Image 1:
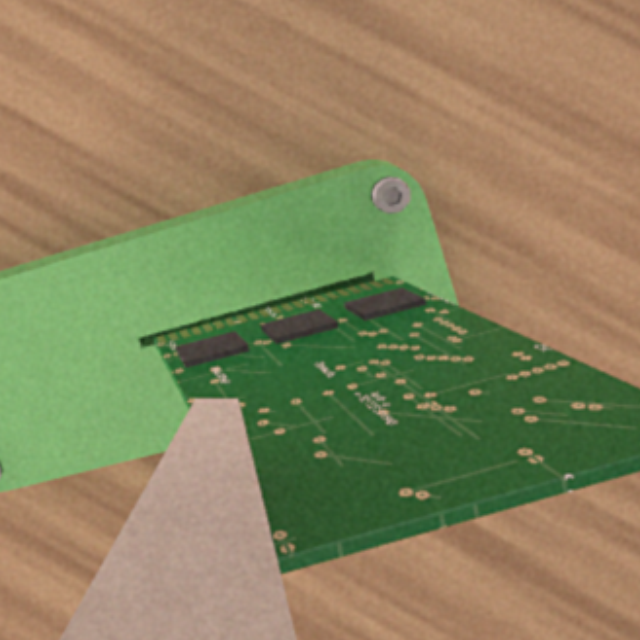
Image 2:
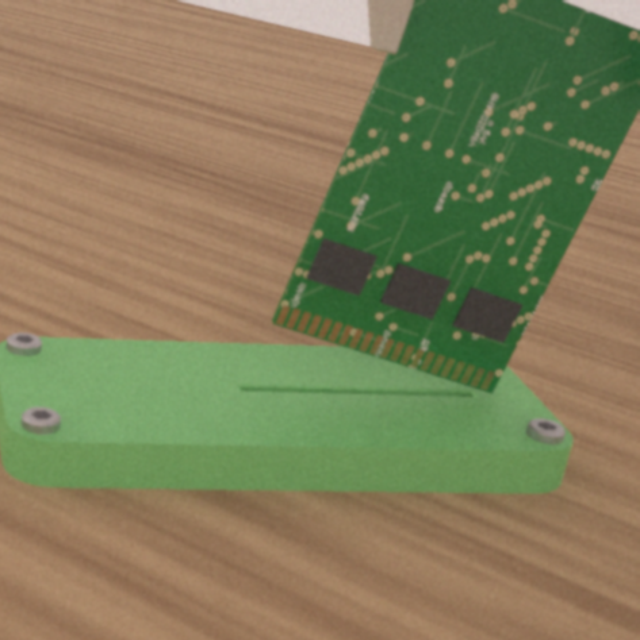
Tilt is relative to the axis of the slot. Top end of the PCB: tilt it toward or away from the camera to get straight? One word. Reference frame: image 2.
toward
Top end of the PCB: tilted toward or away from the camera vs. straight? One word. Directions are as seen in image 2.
away
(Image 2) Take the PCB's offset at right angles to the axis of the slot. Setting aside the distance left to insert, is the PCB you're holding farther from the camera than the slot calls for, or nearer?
Farther
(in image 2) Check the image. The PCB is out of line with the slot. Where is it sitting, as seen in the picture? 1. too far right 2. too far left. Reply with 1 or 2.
1
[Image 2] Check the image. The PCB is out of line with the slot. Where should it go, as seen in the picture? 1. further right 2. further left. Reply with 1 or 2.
2
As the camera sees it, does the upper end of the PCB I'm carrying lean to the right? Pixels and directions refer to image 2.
Yes
